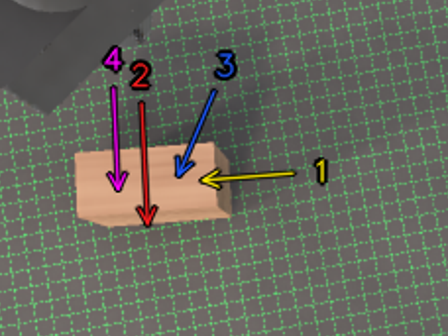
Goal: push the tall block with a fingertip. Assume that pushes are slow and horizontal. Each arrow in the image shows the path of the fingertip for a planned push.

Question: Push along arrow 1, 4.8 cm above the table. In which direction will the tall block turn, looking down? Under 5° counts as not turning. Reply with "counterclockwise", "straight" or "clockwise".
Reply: straight

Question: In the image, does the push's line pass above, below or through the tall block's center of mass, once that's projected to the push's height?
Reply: Through it

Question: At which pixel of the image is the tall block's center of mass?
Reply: [157, 187]

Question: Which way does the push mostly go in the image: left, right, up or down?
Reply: left

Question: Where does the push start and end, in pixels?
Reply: From [293, 173] to [202, 180]
